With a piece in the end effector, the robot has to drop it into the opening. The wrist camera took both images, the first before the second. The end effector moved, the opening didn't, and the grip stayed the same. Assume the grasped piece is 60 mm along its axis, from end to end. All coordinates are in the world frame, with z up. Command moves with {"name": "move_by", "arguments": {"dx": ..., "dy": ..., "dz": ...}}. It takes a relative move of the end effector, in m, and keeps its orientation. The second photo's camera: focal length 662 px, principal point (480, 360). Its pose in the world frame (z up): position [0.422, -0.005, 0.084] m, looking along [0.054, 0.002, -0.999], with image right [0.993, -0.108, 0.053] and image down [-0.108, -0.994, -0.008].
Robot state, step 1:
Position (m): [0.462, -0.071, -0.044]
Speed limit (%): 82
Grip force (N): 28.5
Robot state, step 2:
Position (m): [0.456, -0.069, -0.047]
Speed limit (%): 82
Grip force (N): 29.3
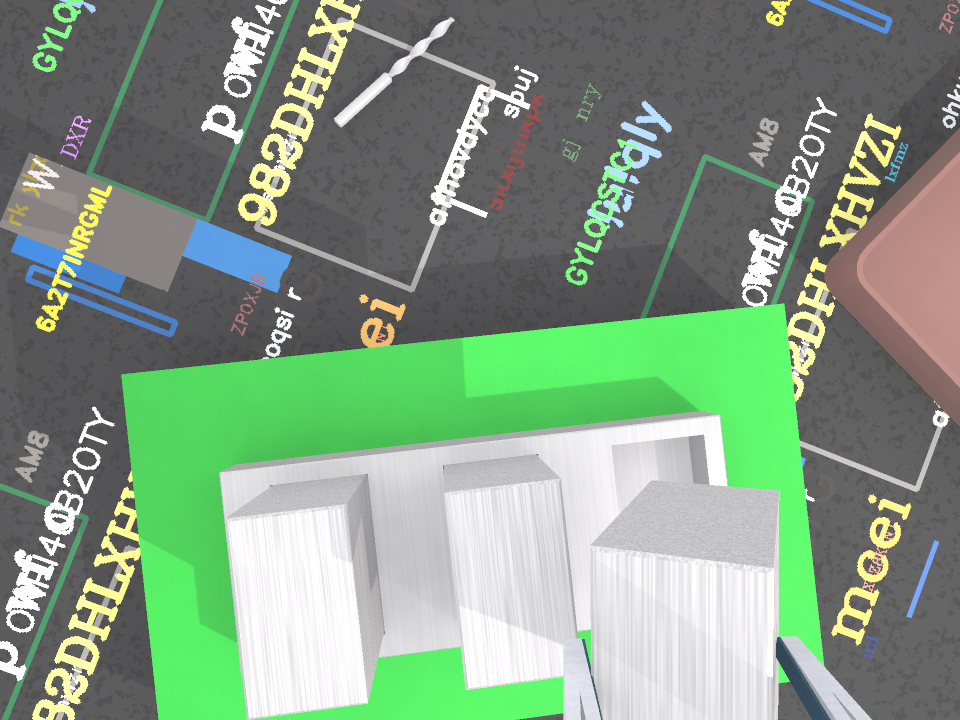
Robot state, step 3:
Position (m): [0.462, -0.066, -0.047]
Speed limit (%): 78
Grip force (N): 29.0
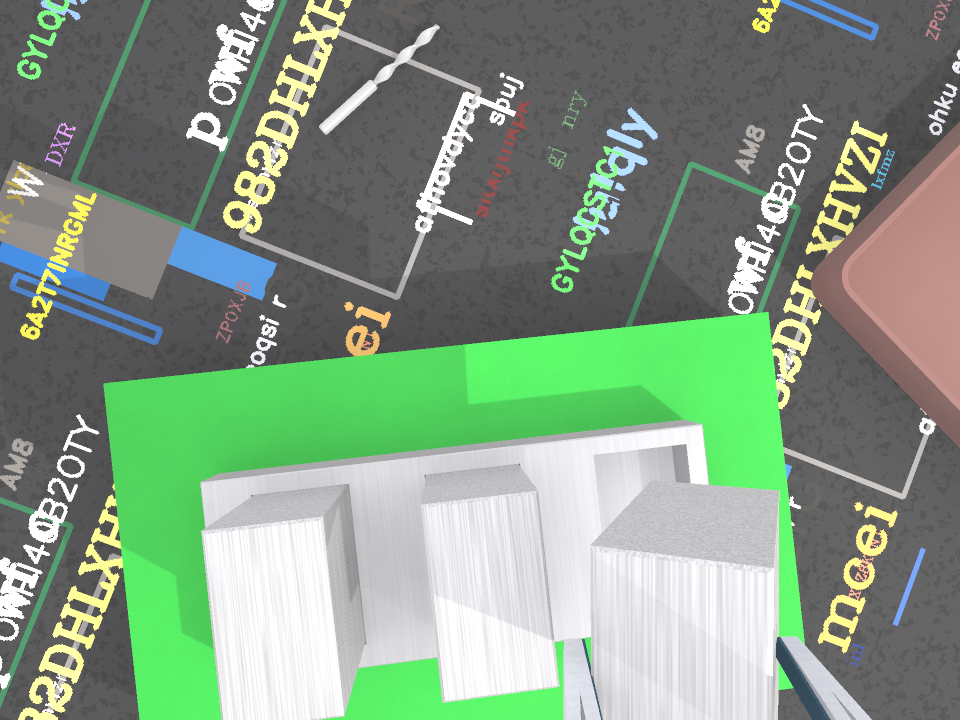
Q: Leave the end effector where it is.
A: {"name": "move_by", "arguments": {"dx": 0.000, "dy": 0.000, "dz": 0.000}}

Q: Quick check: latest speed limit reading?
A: 78%

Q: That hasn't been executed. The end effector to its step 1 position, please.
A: {"name": "move_by", "arguments": {"dx": 0.000, "dy": -0.005, "dz": 0.003}}
